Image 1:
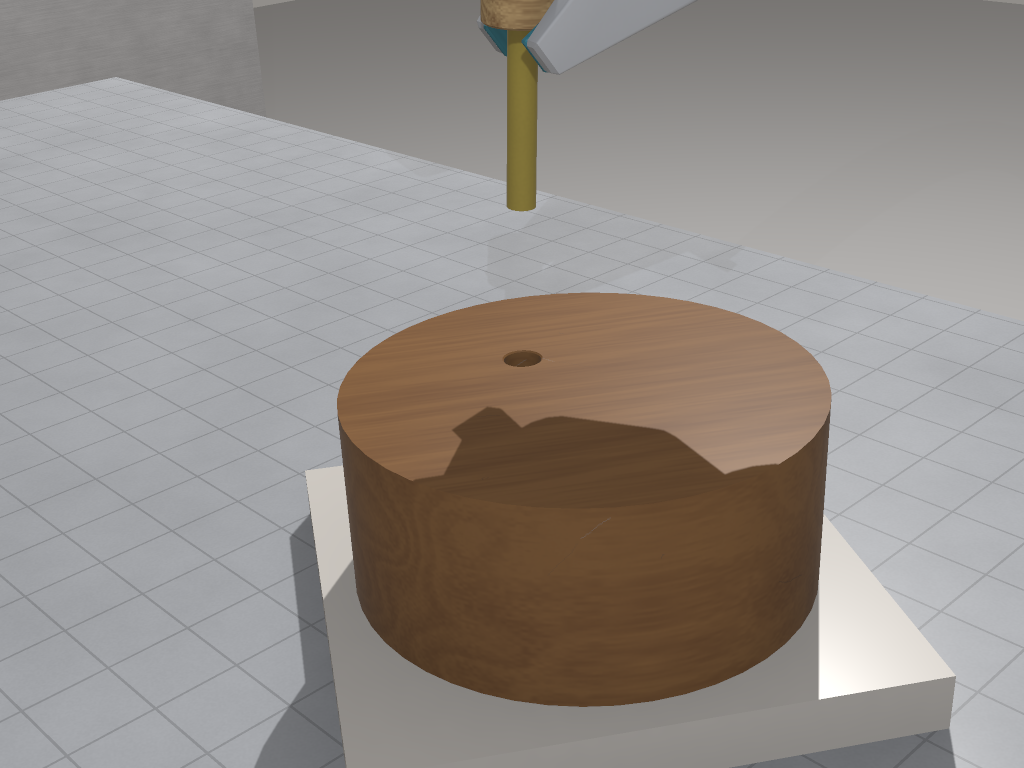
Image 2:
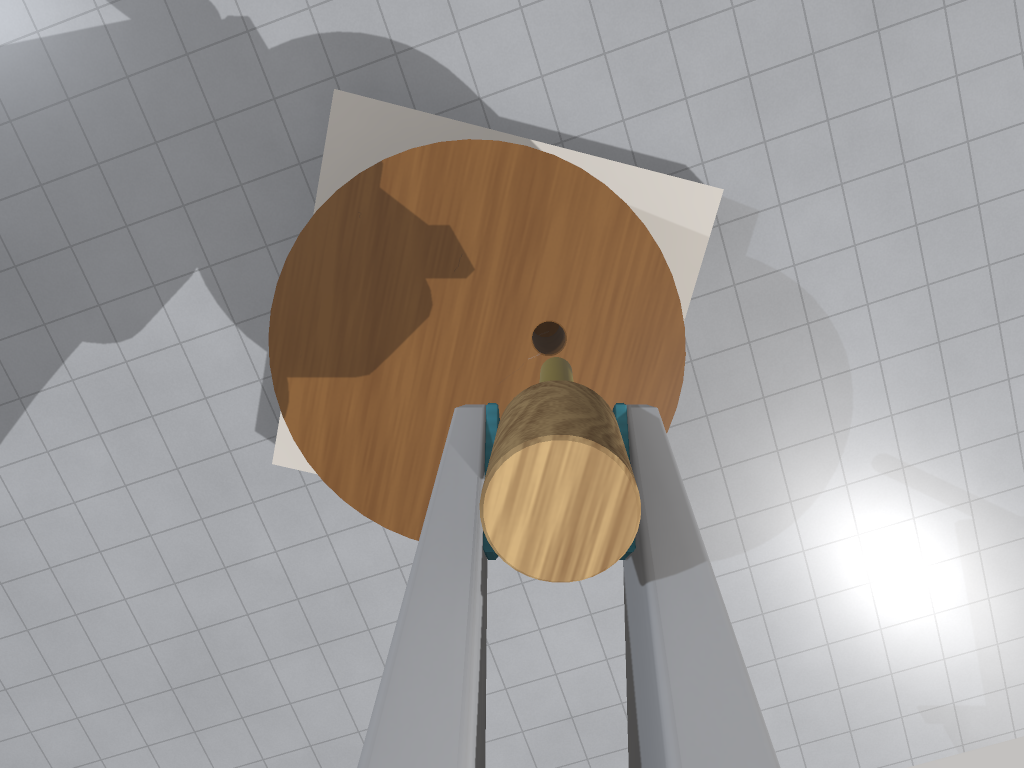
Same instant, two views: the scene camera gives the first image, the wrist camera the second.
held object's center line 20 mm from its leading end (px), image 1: (522, 124)
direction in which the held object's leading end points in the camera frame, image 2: [0.04, -0.25, 0.97]
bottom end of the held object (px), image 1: (521, 206)

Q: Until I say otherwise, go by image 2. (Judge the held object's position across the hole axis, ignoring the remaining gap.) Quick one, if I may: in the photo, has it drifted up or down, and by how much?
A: Down, 1 mm

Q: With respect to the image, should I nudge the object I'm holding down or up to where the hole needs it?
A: up
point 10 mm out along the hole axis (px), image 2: (550, 344)
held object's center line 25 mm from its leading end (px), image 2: (557, 404)
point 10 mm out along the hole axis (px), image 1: (521, 321)

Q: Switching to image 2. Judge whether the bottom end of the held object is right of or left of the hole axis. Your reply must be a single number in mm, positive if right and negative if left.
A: 0
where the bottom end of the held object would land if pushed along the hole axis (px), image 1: (527, 357)

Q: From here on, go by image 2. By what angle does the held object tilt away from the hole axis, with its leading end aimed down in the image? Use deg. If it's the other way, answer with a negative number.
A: -2

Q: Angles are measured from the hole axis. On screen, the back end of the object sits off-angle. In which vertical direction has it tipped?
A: Down
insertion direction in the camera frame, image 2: [0.00, -0.22, 0.97]
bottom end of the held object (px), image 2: (556, 372)
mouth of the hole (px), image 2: (548, 338)
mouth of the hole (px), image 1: (522, 358)
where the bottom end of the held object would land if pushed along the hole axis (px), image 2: (549, 343)

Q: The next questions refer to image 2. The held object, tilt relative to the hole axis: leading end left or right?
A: right

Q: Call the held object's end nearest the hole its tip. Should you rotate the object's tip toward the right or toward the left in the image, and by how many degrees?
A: Toward the left, 2°
